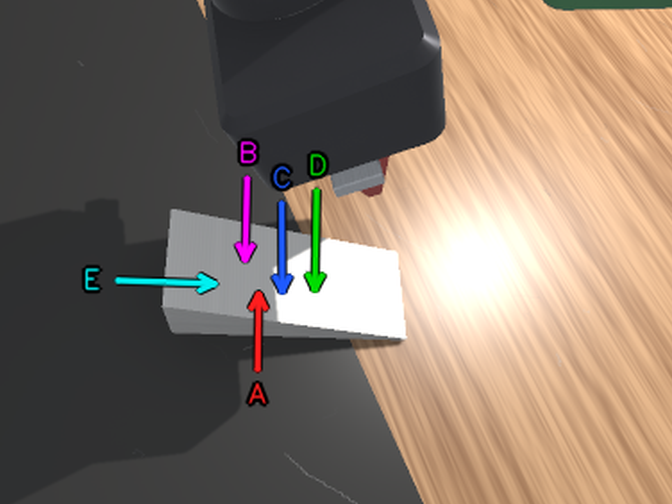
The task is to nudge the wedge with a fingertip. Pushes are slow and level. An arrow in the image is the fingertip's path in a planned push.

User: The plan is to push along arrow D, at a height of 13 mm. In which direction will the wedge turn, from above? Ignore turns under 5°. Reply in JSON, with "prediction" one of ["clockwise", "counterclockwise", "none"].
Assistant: {"prediction": "clockwise"}

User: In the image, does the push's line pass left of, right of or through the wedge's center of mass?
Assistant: Right of it

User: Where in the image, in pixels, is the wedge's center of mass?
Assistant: (256, 281)

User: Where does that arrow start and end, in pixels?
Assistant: From (316, 190) to (314, 289)
